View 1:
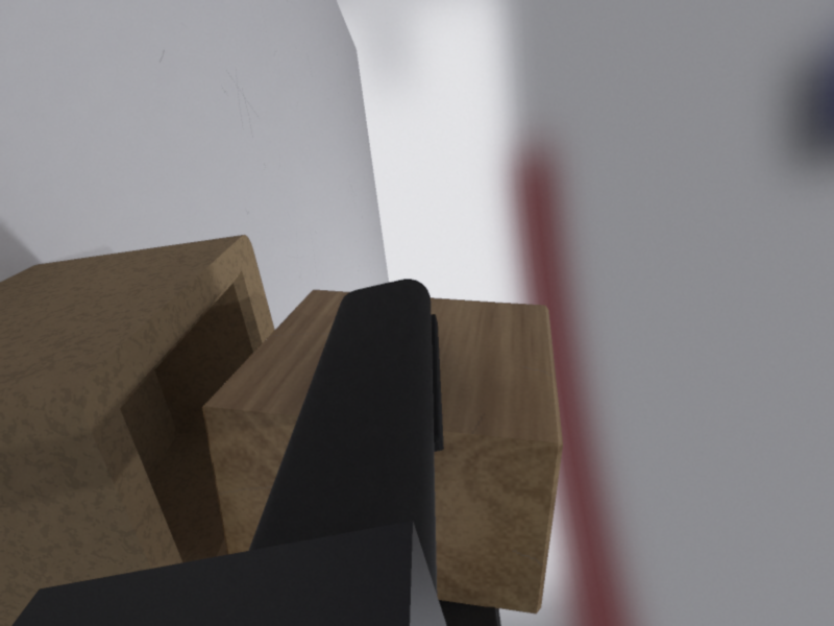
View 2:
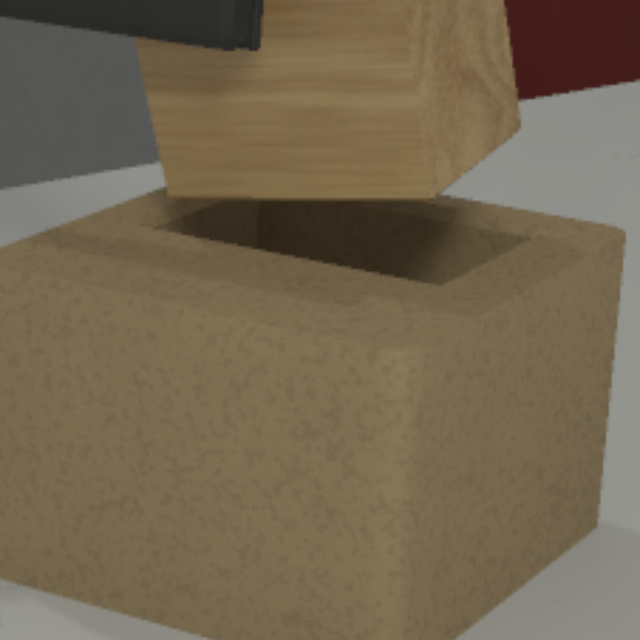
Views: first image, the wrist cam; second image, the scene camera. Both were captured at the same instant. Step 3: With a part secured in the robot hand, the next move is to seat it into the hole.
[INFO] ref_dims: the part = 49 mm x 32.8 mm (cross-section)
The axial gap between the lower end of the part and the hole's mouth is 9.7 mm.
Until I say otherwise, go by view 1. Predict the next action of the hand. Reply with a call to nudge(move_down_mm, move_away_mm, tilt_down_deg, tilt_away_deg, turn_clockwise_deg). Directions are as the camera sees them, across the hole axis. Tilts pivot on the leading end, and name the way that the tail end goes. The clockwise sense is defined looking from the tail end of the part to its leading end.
nudge(0.4, -0.1, -12, 4, 0)

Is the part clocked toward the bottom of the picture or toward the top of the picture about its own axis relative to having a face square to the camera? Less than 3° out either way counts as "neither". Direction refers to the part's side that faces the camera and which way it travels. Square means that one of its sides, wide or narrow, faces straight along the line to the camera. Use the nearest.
Down

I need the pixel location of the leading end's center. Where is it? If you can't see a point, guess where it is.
[274, 409]

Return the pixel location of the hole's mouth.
[227, 417]

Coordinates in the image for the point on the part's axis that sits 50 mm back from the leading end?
[529, 435]

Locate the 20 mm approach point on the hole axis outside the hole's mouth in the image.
[325, 405]

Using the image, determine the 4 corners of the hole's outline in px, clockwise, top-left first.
[241, 281], [281, 421], [207, 603], [130, 410]

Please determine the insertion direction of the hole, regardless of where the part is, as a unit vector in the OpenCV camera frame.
[-0.99, 0.13, 0.06]

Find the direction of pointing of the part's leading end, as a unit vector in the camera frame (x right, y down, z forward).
[-0.99, -0.07, 0.15]

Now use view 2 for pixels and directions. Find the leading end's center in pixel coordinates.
[345, 166]

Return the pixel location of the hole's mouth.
[341, 224]

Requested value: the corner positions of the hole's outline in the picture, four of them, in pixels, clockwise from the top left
[138, 221], [259, 175], [539, 227], [434, 280]

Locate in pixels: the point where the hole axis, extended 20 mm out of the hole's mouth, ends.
[346, 103]

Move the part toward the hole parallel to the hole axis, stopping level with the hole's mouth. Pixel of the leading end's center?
[343, 224]

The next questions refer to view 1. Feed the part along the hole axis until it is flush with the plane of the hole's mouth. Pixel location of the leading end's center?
[227, 415]

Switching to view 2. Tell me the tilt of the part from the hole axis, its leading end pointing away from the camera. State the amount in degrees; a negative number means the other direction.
3
